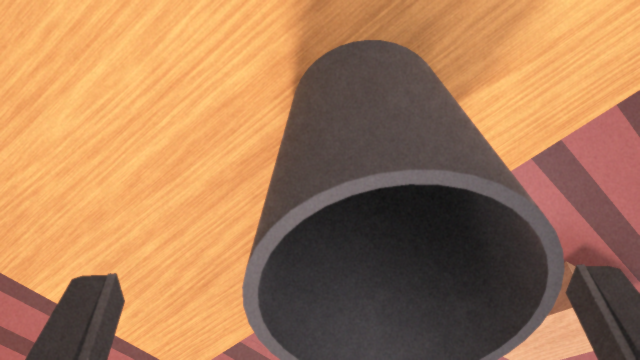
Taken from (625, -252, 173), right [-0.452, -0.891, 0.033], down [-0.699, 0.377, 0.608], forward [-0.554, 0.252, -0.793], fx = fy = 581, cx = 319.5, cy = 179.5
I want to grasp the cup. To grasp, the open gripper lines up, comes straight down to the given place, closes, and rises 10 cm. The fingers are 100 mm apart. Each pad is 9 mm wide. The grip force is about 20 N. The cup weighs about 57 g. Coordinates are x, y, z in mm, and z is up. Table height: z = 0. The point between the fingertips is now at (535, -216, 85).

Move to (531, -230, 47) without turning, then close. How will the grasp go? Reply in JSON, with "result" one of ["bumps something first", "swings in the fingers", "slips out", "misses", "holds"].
{"result": "holds"}
